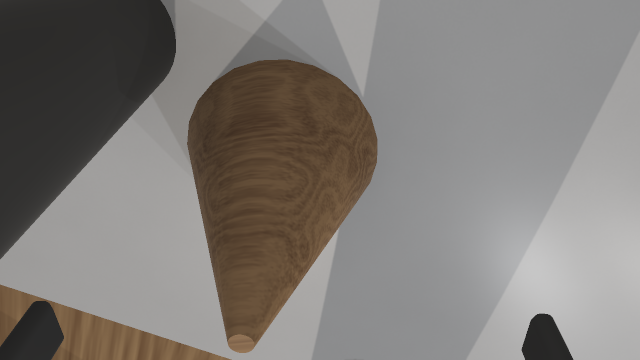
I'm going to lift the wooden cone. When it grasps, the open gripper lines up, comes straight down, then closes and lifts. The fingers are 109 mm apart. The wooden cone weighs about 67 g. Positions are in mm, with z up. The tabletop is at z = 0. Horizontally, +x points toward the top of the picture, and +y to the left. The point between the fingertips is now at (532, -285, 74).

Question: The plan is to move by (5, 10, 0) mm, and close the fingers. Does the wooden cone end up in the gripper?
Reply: Yes.
